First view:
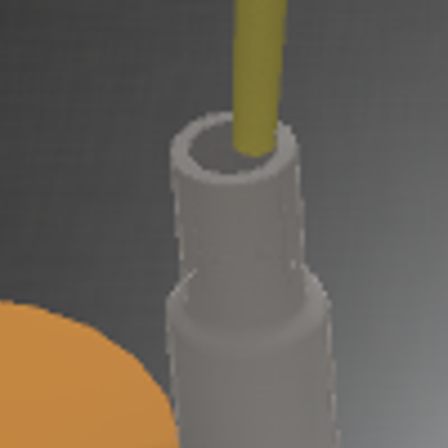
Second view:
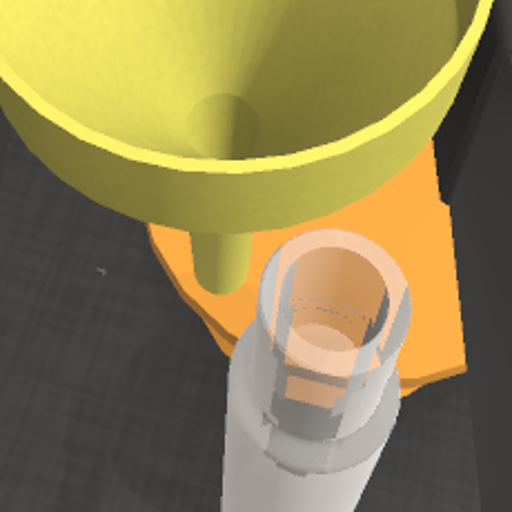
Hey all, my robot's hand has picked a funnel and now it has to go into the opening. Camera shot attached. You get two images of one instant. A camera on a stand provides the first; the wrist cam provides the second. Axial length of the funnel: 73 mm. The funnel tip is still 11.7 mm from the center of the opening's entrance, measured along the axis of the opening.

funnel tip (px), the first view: (253, 143)
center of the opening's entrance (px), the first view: (233, 147)
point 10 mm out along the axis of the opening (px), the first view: (229, 97)
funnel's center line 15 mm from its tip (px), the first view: (257, 64)
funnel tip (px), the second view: (220, 268)
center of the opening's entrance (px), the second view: (334, 297)
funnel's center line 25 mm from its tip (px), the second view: (221, 192)
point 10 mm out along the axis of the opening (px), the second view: (342, 266)
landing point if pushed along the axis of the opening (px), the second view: (219, 304)
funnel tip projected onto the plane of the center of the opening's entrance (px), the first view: (258, 202)

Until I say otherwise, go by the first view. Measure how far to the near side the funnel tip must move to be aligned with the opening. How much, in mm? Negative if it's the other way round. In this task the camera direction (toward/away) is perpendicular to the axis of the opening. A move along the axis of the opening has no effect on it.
-15.4

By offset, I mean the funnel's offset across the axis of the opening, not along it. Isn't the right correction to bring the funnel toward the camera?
No

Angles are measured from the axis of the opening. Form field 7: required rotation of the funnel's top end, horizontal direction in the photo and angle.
Left, 6°

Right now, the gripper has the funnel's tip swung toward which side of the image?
Left

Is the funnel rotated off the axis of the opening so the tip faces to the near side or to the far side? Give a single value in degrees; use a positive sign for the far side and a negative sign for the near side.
0

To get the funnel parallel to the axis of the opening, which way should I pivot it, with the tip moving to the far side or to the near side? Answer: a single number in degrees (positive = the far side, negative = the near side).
0

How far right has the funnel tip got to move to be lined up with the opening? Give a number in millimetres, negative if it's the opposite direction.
-3.3

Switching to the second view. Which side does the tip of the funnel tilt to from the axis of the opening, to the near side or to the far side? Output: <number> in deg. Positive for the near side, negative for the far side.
-6
